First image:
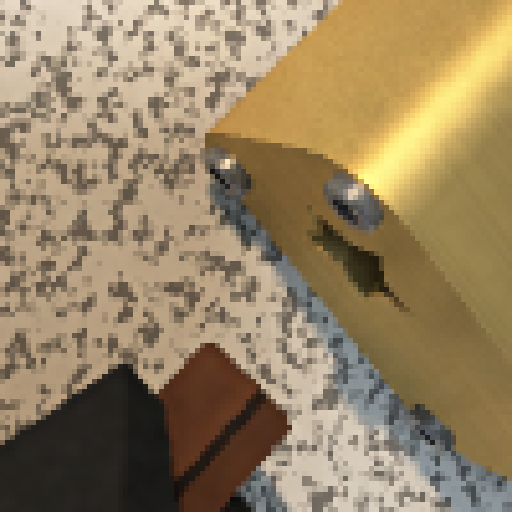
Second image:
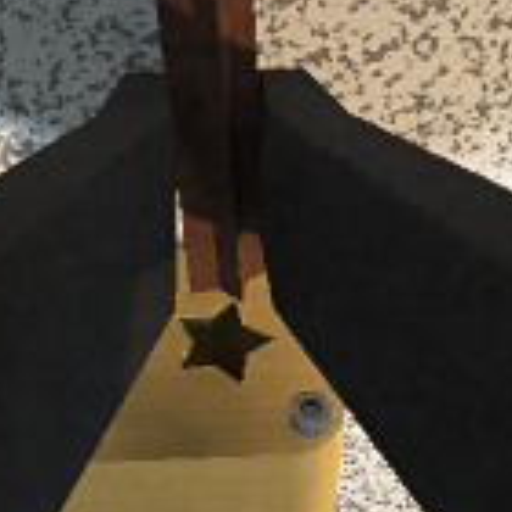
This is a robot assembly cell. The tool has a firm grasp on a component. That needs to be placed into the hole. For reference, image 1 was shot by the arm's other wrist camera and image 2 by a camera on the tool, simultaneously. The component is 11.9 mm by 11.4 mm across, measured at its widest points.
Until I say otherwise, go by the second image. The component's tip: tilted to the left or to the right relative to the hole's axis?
Right

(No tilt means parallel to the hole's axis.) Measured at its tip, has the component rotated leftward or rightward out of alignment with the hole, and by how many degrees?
Rightward, 4°

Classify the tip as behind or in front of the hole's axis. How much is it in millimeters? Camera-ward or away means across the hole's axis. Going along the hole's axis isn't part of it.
In front, 1.4 mm

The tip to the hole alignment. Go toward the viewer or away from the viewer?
Away

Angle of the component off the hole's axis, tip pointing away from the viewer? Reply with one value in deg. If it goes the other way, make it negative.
-6
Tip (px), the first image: (249, 377)
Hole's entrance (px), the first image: (352, 262)
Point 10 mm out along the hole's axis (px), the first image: (287, 333)
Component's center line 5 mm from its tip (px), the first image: (214, 416)
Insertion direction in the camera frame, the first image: [0.69, -0.64, 0.34]
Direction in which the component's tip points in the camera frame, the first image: [0.69, -0.69, 0.23]
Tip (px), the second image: (226, 275)
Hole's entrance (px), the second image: (221, 339)
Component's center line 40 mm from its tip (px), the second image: (203, 30)
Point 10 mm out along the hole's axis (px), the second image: (221, 296)
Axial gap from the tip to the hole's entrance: 16.1 mm
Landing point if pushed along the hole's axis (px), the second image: (226, 347)
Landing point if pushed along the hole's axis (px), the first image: (356, 260)
